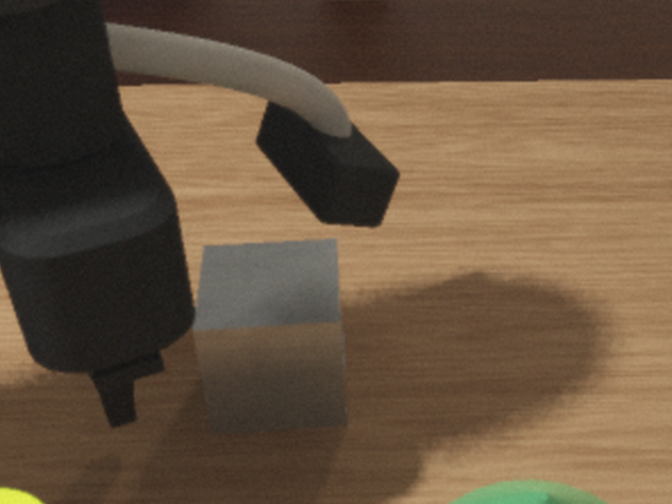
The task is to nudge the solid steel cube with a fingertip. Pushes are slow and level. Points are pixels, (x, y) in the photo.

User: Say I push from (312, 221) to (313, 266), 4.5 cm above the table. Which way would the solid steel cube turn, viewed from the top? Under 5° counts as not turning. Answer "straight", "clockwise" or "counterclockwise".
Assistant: clockwise
